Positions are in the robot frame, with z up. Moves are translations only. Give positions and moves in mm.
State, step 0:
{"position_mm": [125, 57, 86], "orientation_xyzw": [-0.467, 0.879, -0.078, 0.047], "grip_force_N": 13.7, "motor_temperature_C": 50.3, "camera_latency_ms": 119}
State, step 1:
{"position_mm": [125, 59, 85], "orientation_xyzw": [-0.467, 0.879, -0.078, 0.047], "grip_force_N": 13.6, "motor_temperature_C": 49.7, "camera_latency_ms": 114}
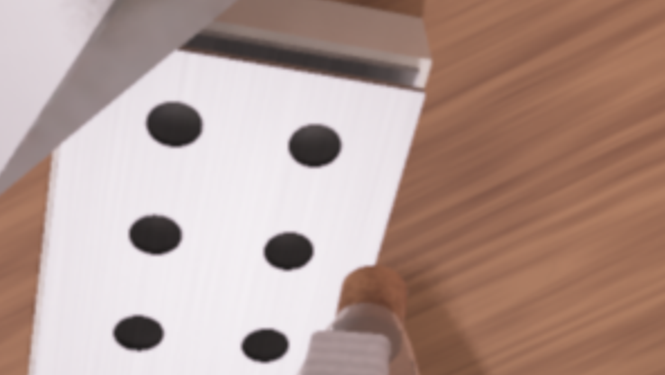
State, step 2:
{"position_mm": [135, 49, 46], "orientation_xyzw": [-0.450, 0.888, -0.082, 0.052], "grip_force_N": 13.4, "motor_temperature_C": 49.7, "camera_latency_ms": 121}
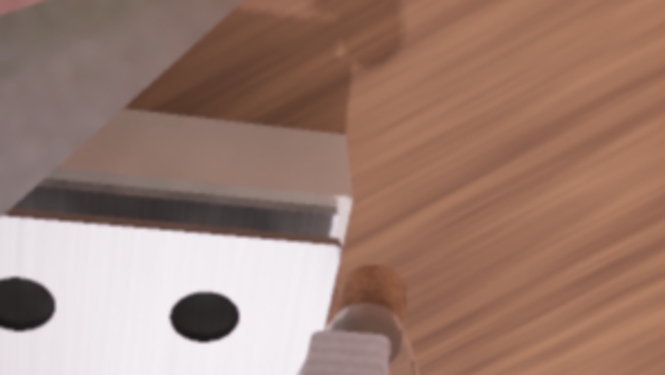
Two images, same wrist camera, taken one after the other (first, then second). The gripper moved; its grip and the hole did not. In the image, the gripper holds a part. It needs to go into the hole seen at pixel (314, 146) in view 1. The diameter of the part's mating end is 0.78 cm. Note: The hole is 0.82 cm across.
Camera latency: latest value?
121 ms

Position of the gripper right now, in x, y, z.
[135, 49, 46]
